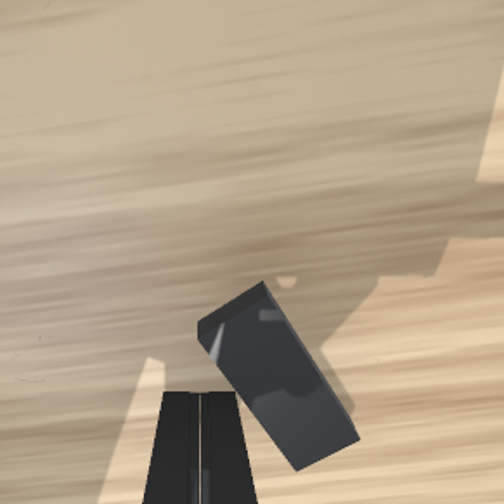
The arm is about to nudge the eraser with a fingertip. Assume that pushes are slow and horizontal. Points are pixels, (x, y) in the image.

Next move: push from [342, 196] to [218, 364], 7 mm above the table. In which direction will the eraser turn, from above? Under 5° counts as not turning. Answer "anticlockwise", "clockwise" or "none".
anticlockwise
